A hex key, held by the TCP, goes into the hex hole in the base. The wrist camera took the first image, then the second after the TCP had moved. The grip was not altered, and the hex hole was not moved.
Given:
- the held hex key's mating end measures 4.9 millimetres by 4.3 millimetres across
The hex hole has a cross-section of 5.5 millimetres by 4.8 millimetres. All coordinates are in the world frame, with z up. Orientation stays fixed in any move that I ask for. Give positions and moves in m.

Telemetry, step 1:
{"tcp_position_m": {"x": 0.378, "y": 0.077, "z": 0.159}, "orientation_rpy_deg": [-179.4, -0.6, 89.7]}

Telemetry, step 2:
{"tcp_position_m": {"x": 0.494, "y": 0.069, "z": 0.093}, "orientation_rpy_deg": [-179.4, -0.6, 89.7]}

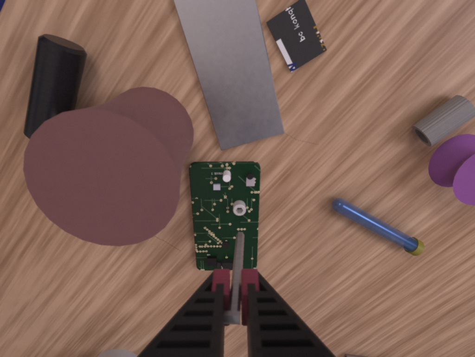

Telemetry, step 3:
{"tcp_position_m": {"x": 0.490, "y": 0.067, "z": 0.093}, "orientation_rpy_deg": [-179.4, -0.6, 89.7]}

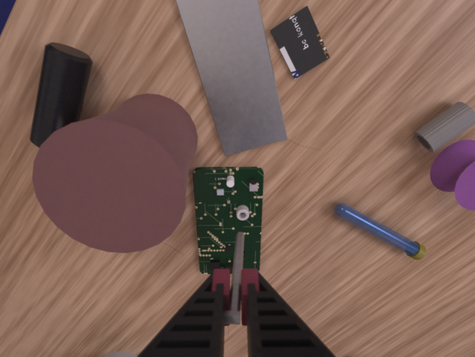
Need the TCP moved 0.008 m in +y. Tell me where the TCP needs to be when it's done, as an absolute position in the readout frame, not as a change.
{"x": 0.490, "y": 0.075, "z": 0.093}
